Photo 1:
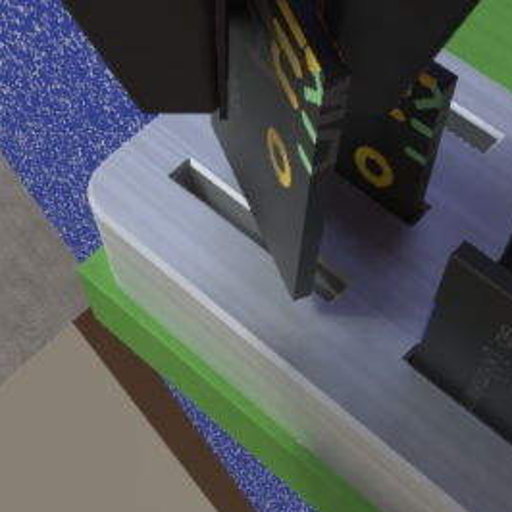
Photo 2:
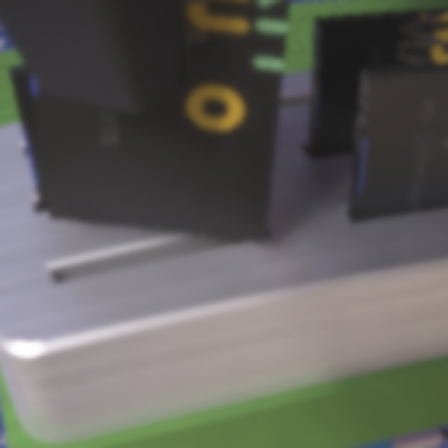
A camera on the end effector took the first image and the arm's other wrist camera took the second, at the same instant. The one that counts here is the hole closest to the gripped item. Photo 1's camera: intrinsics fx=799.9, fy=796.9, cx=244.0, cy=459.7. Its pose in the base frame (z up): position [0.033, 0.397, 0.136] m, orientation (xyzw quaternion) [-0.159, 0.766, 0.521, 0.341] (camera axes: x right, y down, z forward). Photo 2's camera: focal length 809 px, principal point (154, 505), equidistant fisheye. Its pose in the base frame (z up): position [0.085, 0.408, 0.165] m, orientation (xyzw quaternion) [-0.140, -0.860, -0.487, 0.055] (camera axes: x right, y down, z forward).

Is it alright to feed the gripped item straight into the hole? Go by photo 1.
No. Tilt the gripped item's rear end 2° left and 3° away from the camera, pivoting on its leading end. Twist it 25° counterclockwise, as seen from its rear end. Then slide it straight in.
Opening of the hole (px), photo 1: (257, 227)
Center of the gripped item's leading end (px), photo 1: (259, 208)
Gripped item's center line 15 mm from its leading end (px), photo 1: (263, 113)
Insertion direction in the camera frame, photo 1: [0.03, 0.34, 0.94]
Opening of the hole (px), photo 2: (159, 249)
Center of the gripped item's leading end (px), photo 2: (156, 225)
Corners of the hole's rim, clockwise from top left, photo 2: (50, 265), (259, 221), (267, 235), (53, 281)
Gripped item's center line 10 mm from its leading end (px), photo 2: (155, 151)
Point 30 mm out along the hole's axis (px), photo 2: (132, 6)
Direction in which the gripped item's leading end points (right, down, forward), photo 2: [0.01, 0.52, 0.86]
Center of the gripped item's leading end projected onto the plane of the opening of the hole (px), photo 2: (159, 247)
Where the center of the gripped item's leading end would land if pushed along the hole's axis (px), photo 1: (259, 226)
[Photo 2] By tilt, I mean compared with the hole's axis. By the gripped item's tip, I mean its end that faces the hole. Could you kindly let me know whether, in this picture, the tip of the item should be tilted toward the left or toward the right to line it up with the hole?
The tip should be tilted toward the right.
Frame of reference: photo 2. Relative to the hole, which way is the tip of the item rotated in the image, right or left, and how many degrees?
Left, 4 degrees
